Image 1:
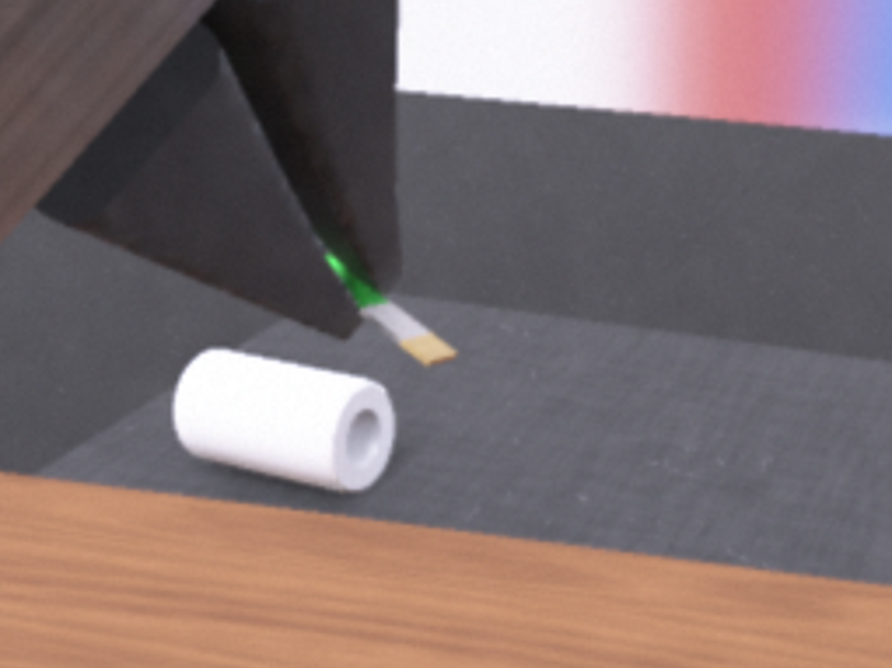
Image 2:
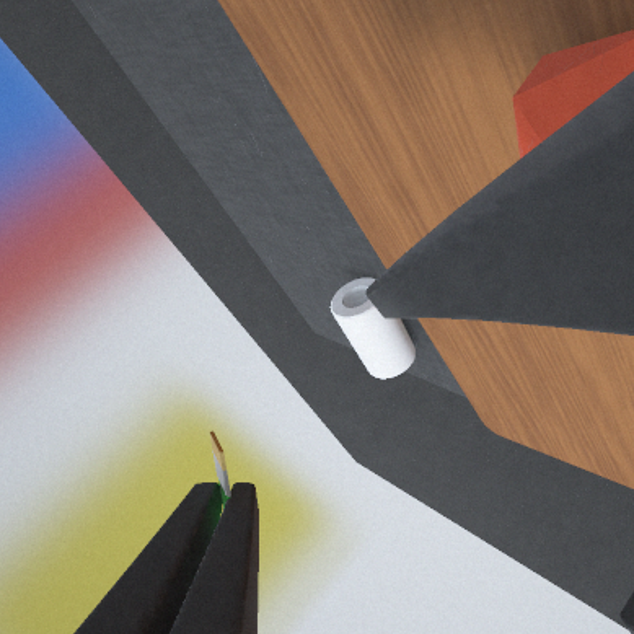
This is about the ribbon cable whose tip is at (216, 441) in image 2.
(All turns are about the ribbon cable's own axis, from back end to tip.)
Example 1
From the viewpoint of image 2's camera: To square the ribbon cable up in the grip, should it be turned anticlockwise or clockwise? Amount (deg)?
Clockwise, 28 degrees
